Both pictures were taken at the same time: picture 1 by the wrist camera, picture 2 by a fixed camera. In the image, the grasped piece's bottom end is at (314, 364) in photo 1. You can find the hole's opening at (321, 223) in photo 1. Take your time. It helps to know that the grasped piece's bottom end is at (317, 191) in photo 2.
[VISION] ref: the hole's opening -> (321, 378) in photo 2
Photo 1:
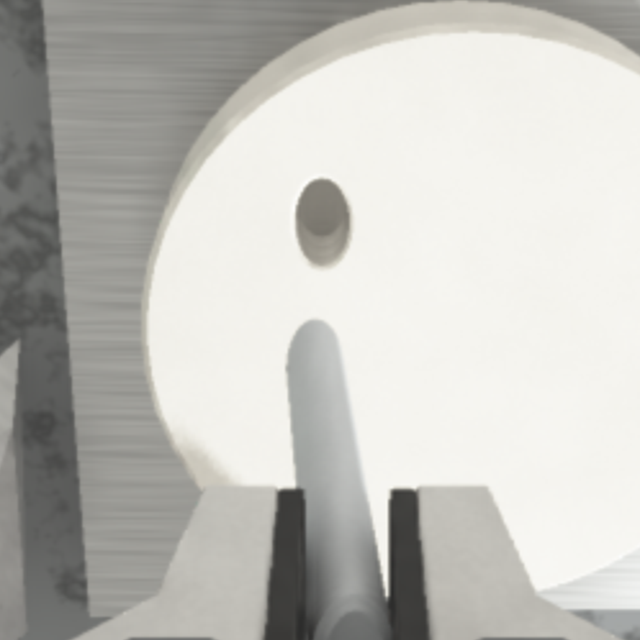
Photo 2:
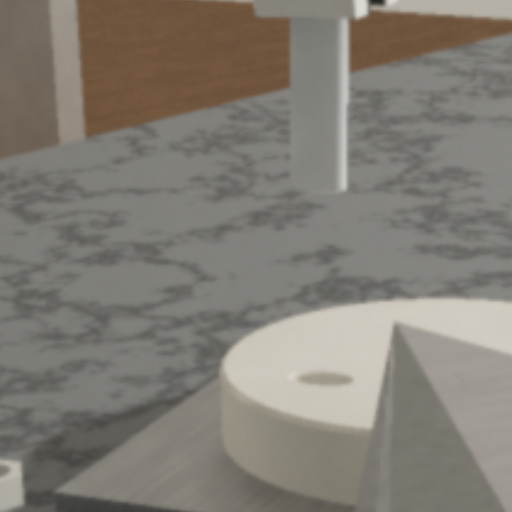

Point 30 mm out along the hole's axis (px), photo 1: (322, 318)
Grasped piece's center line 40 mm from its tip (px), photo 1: (346, 609)
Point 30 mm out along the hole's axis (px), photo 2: (317, 239)
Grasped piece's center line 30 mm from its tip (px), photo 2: (318, 41)
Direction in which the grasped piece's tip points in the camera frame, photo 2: [0.00, 0.96, 0.27]
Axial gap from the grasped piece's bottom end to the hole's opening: 40.3 mm
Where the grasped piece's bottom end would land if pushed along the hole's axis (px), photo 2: (322, 379)
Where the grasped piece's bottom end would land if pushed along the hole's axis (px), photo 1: (315, 227)

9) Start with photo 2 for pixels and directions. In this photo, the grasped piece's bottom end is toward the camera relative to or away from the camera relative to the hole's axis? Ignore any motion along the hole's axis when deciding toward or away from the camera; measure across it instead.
Toward

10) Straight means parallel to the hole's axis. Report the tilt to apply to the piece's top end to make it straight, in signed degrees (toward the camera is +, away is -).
+3°

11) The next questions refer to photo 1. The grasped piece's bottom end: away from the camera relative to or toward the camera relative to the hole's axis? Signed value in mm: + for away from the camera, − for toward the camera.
0.6
